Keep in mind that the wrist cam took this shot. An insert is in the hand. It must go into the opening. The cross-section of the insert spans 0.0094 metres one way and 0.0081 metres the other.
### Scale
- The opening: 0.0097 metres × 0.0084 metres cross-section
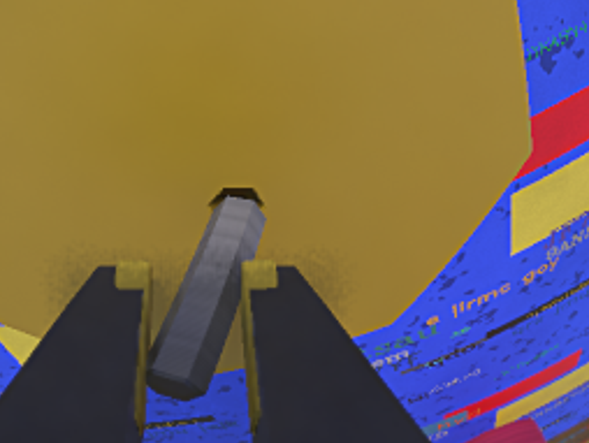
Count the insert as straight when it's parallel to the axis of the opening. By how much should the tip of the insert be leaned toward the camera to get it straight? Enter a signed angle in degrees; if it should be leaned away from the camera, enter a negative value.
-4.0°

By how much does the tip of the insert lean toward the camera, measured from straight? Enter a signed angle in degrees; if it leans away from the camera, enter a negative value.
4.0°

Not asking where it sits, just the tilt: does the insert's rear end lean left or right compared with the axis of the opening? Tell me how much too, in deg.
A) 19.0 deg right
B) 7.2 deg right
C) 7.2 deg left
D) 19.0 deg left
D
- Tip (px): (240, 212)
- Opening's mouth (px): (236, 207)
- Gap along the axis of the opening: 1.4 mm
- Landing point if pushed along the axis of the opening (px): (240, 207)
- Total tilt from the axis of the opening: 19.4 deg
